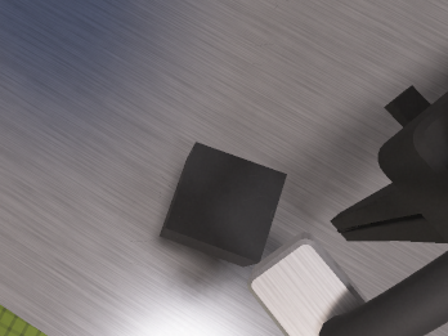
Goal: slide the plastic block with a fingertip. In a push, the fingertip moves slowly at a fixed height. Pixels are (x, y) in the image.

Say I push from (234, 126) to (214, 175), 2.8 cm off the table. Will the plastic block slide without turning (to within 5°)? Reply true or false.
false
